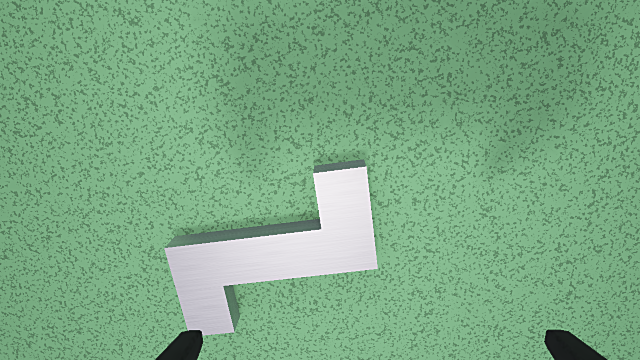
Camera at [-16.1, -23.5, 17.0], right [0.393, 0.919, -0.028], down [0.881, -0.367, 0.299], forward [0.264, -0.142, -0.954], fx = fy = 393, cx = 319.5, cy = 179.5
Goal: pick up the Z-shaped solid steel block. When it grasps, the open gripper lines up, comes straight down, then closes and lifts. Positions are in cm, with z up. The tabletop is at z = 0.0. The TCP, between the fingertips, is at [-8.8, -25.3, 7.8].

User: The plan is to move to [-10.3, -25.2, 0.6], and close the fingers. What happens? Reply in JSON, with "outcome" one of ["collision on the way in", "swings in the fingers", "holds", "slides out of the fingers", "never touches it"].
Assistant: {"outcome": "holds"}

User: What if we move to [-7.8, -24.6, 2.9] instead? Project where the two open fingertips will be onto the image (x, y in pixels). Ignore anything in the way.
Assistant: [267, 268] and [506, 267]
